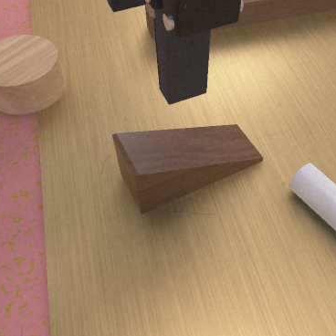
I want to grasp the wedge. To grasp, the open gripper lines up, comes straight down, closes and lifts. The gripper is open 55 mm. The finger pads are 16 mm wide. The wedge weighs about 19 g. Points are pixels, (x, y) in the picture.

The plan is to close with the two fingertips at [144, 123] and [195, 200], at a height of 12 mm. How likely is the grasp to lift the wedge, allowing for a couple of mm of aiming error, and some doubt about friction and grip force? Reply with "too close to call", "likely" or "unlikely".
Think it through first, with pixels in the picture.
Way in: clear.
The fingers overlap it by 14 mm from their tips.
Width at the pads: 26 mm
Once gripped, the pads press on it head-on.
Weight: about 19 g
Center of mass: [175, 161], 3 mm horizontally from the middle of where it's gripped
The pads can hold that.
Answer: likely
